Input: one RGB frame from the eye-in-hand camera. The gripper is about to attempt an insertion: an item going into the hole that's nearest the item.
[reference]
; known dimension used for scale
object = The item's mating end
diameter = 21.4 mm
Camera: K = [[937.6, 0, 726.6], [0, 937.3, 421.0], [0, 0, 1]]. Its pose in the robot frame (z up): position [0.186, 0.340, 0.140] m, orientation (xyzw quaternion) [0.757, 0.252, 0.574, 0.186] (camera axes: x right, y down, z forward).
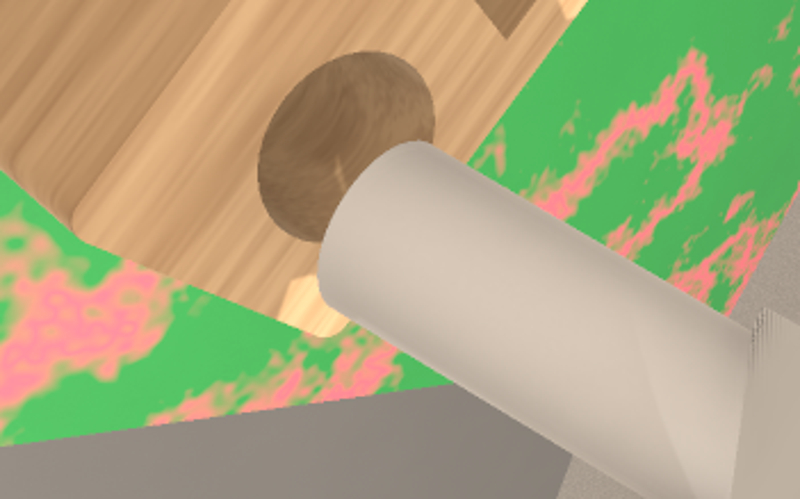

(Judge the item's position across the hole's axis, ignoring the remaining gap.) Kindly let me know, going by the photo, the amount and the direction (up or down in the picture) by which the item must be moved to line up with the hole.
Up, 4.8 mm
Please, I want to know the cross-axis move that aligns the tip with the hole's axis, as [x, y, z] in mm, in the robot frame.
[0.0, 4.8, 0.0]
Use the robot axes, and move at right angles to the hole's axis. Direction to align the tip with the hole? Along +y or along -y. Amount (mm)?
4.8 mm +y
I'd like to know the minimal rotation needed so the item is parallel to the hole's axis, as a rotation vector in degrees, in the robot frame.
[6, -11, 0]
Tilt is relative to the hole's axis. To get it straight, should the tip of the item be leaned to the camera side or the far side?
Lean it 11° to the far side.
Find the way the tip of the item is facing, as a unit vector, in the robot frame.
[-0.20, -0.10, -0.98]
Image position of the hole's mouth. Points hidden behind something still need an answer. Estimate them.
(353, 152)
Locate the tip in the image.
(385, 228)
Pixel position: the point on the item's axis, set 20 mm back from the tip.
(536, 318)
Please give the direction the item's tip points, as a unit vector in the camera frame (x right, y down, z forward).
[-0.86, -0.51, 0.07]
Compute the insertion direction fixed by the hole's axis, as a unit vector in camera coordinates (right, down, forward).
[-0.77, -0.57, 0.27]
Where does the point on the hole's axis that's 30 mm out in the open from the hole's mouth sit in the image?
(541, 291)
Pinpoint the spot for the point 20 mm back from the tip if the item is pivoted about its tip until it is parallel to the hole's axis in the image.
(512, 325)
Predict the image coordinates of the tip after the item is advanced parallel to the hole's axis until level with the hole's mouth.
(328, 185)
